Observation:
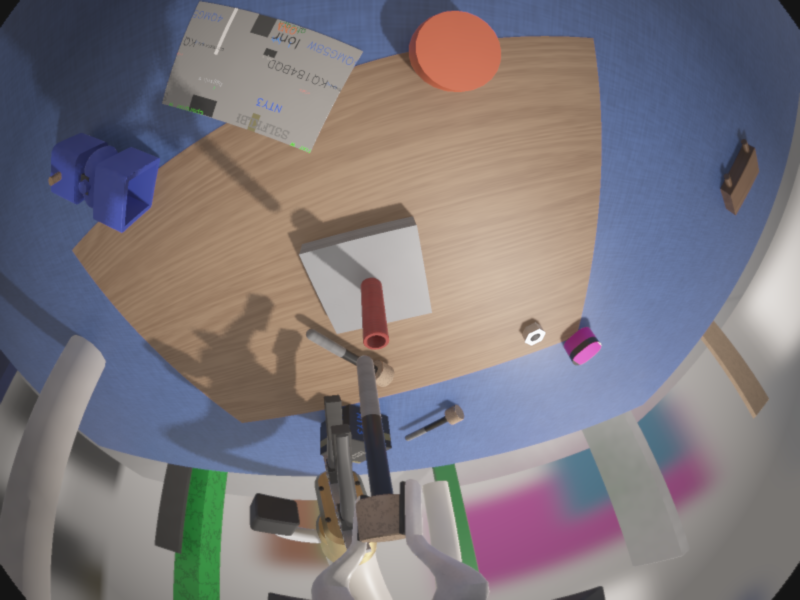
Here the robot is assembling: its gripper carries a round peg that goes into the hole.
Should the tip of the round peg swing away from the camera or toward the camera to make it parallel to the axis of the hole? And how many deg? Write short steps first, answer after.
If it were straight, the round peg would be seen about 52° from end-on
It's seen about 49° from end-on
Its back end leans 52 - 49 = 3° toward the camera, so its tip points away from the camera
Final answer: 3 degrees toward

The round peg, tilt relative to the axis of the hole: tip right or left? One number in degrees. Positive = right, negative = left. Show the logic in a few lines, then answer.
Tip at (364, 357)
50 mm back along its center line: (377, 464)
If it were straight, that would be at (372, 466)
The difference has a component of 5.8 px right
At about 2.9 px/mm, that's 5.8 / 2.9 = 2.0 mm
Its back end leans asin(2.0 / 50) = 2° that way, so its tip points left
Final answer: -2

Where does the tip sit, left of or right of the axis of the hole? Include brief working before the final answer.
Tip at (364, 357), hole at (376, 341)
Gap along the axis ≈ 8.9 mm
Pushed straight in, it lands at (363, 342)
Its miss has a component of 12.9 px left
Scale that way ≈ 2.15 px/mm
Offset = 12.9 / 2.15 = 6.0 mm
Final answer: Left
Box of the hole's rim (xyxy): [366, 335, 385, 348]
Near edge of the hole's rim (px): (375, 335)
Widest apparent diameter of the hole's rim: 20 px
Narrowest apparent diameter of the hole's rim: 13 px
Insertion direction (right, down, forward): [-0.12, -0.64, 0.76]
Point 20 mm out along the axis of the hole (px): (379, 377)
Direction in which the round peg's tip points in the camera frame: [-0.16, -0.60, 0.78]
